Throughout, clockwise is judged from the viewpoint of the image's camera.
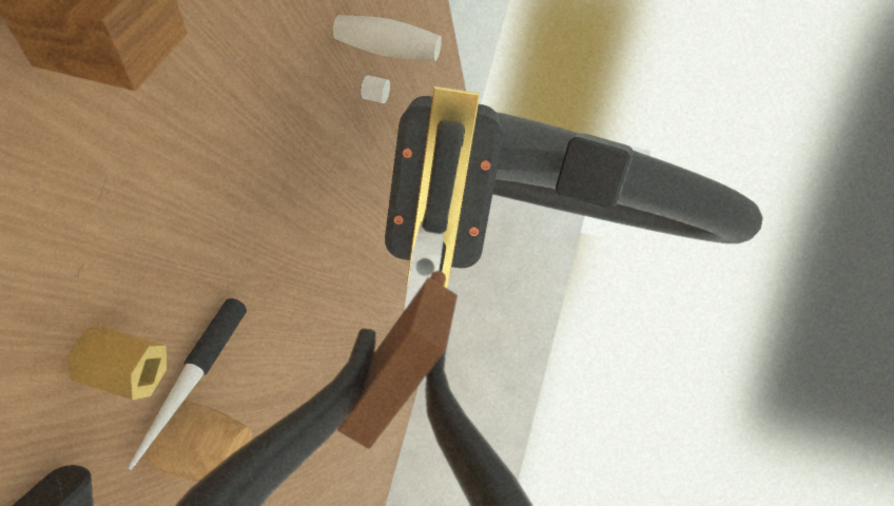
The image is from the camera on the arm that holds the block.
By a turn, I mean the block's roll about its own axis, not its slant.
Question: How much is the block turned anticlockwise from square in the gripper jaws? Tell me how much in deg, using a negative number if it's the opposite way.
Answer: -29
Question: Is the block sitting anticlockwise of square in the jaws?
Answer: No
